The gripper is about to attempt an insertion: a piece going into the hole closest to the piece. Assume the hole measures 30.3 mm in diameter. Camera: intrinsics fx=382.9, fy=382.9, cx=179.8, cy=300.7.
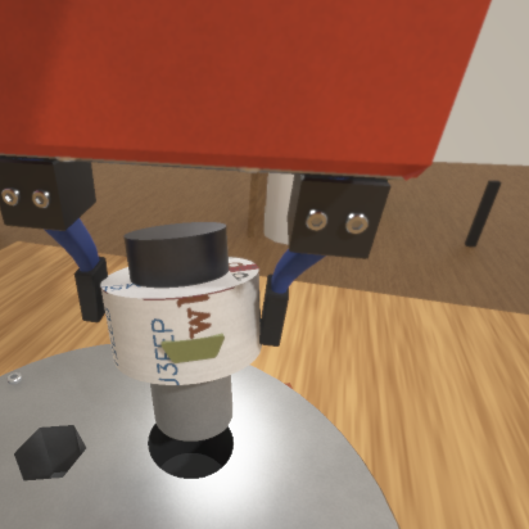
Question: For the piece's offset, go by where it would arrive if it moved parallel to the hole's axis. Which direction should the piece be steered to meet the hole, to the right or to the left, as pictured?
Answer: It should be steered to the left.

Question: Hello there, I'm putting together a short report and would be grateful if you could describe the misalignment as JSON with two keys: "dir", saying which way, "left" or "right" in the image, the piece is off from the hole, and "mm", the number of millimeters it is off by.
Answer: {"dir": "right", "mm": 1.3}

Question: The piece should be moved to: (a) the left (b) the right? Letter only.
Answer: a

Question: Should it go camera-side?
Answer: Yes.

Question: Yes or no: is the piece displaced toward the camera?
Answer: No

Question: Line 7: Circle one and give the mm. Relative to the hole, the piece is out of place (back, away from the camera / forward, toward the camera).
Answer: Back, away from the camera, 2.2 mm

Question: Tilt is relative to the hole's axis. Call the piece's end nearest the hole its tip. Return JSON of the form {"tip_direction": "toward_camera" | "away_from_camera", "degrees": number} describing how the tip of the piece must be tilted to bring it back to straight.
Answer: {"tip_direction": "away_from_camera", "degrees": 12}

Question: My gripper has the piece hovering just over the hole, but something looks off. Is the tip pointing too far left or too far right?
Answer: Too far right.

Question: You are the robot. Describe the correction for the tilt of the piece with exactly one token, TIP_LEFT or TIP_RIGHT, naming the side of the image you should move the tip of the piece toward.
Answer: TIP_LEFT

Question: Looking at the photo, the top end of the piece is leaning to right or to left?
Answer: left
